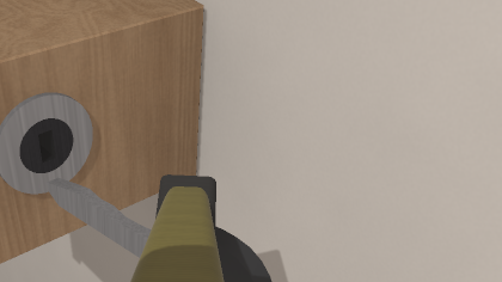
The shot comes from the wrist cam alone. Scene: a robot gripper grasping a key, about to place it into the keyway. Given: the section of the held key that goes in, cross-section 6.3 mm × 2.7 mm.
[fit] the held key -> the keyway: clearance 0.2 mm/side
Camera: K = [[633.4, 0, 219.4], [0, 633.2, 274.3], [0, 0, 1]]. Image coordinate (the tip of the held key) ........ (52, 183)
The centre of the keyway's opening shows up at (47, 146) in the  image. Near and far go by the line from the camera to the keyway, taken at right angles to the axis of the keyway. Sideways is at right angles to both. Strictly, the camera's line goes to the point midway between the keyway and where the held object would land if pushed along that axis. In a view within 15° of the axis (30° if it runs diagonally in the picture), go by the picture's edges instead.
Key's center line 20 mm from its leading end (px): (122, 227)
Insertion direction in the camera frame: [-0.66, -0.55, 0.51]
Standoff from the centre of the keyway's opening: 6 mm
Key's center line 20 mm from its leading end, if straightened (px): (109, 234)
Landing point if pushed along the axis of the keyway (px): (36, 169)

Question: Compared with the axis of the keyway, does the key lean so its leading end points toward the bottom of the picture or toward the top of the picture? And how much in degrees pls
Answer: Down, 7.5°

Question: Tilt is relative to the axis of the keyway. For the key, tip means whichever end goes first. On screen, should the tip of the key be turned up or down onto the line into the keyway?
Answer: up

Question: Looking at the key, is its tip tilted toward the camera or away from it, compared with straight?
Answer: toward

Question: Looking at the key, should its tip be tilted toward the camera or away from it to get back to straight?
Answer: away
